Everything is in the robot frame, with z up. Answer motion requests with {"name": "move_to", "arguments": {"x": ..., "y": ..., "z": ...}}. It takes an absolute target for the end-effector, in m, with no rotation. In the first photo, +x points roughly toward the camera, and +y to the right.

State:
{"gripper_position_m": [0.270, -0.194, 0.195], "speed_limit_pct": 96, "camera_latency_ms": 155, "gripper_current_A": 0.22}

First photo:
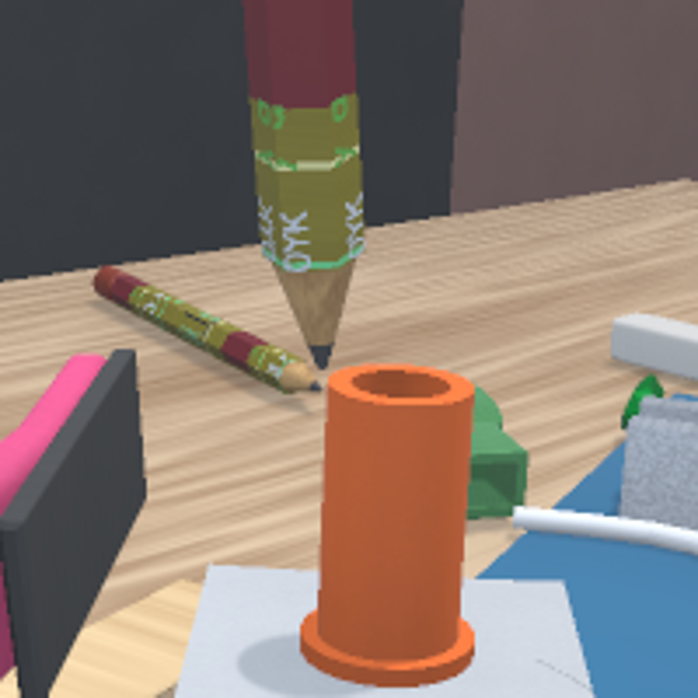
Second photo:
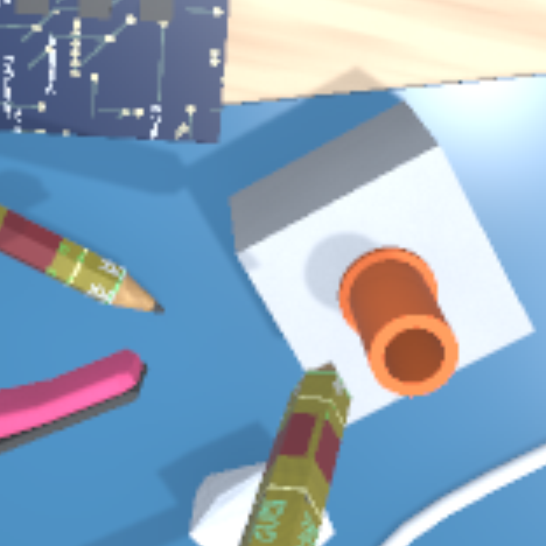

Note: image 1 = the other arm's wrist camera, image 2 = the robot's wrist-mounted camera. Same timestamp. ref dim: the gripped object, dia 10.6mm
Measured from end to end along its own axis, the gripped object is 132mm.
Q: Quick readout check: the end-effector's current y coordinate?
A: -0.194 m
